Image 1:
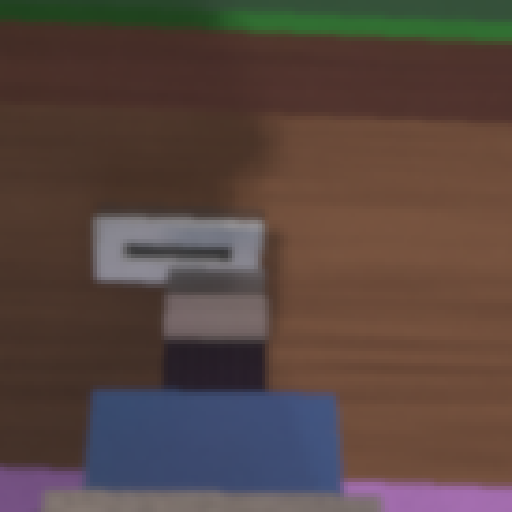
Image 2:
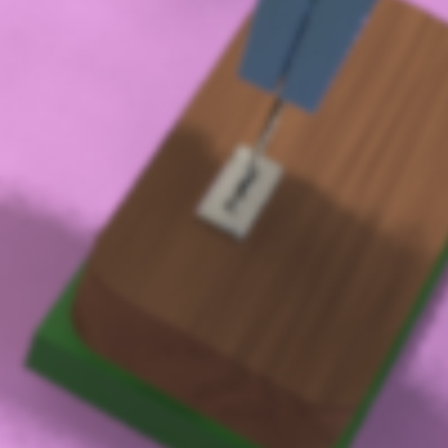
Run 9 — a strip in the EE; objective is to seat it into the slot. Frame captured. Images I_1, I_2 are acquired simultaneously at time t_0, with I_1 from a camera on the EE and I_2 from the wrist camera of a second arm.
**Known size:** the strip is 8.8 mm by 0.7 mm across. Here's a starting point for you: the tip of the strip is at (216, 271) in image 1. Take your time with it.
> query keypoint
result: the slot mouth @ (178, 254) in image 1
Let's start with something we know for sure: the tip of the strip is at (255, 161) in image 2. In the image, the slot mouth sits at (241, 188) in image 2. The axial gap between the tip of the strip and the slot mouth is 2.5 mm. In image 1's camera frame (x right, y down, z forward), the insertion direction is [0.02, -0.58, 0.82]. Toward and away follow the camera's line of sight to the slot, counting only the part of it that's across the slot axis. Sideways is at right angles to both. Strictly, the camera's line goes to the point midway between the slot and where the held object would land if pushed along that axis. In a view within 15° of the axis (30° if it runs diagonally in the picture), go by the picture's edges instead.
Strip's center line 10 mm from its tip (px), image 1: (215, 341)
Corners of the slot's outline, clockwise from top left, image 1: (125, 245), (231, 249), (230, 262), (125, 258)
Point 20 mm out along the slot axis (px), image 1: (172, 397)
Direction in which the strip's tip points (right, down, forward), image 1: [0.02, -0.58, 0.82]
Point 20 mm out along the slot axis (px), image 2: (279, 96)
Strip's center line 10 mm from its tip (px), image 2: (274, 115)
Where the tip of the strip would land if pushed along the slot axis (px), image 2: (250, 172)
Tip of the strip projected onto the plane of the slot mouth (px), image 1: (216, 254)
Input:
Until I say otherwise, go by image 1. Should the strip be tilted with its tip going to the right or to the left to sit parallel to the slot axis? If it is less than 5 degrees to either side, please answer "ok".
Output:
ok
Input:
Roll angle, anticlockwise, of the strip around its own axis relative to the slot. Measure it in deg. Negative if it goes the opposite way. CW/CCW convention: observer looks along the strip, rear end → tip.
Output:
2
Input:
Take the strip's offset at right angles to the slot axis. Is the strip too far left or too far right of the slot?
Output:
right
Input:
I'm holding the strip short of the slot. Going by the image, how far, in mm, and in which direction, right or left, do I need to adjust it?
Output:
3.5 mm, left
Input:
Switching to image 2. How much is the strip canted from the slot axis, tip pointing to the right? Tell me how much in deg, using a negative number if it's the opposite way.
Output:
0
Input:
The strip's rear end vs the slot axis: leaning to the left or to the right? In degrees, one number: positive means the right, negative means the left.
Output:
0
